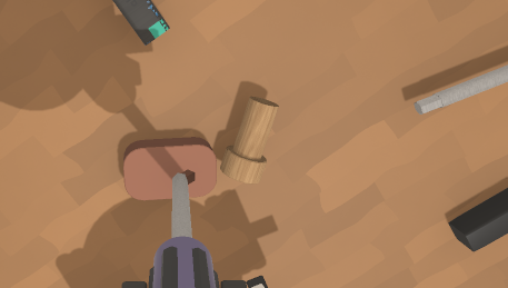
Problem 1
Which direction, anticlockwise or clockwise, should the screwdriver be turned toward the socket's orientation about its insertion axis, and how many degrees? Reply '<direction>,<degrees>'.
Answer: clockwise,18
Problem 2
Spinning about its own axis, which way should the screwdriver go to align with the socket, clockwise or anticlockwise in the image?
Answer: It should go clockwise.
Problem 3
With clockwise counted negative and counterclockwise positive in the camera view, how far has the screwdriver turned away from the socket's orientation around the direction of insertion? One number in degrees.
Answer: +18°
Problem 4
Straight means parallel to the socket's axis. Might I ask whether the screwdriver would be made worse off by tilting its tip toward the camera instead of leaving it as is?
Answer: No
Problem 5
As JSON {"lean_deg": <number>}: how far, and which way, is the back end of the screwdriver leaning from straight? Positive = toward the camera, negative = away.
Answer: {"lean_deg": 4}
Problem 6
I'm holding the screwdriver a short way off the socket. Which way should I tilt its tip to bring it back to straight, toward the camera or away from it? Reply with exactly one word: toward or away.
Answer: toward
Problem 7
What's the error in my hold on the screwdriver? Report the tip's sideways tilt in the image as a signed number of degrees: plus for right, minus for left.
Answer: 5°
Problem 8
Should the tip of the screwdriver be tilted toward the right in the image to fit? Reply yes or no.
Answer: no
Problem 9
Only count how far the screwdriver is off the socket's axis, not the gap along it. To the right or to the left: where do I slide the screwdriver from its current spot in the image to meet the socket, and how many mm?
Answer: To the right, 4 mm
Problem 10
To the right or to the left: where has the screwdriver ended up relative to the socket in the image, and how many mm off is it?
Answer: To the left, 4 mm
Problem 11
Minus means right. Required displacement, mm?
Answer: -4 mm
